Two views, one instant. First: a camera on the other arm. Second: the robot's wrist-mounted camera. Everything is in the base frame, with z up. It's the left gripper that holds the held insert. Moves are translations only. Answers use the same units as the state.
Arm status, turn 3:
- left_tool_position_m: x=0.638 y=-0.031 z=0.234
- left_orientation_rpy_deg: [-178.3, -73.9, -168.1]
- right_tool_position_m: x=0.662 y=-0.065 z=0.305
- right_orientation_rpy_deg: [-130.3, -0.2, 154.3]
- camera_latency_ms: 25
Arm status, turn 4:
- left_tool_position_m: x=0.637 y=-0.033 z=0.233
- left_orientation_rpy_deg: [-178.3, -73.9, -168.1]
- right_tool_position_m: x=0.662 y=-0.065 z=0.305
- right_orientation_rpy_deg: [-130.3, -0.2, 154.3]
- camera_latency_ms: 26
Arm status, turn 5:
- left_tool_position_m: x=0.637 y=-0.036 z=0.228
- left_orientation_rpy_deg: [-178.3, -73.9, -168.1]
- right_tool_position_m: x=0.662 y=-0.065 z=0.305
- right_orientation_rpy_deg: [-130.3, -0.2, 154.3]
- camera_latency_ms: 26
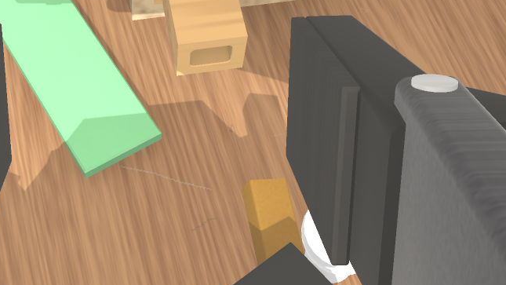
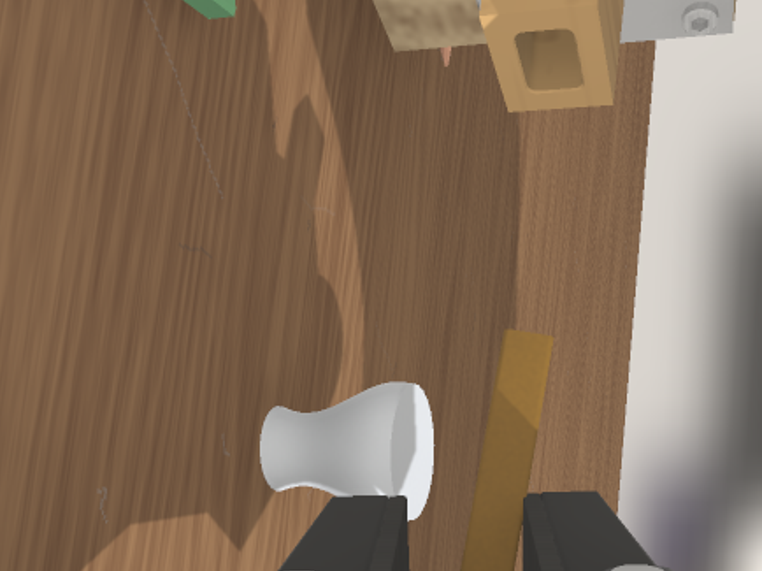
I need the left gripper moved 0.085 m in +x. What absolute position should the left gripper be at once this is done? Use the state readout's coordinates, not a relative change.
x=0.722 y=-0.036 z=0.228
